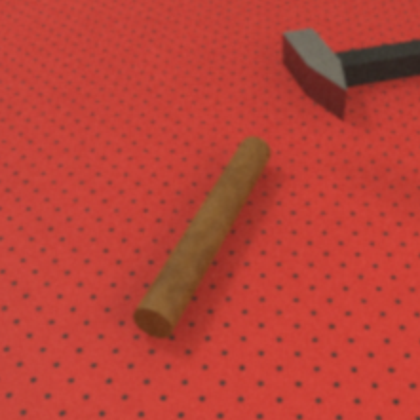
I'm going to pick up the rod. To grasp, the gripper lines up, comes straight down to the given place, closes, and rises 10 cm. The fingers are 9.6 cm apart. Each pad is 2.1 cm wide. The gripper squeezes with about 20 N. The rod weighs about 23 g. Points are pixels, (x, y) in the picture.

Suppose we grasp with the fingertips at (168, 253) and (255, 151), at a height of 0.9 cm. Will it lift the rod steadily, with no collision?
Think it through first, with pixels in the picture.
Way in: a finger hits the rod at (184, 245).
Answer: No
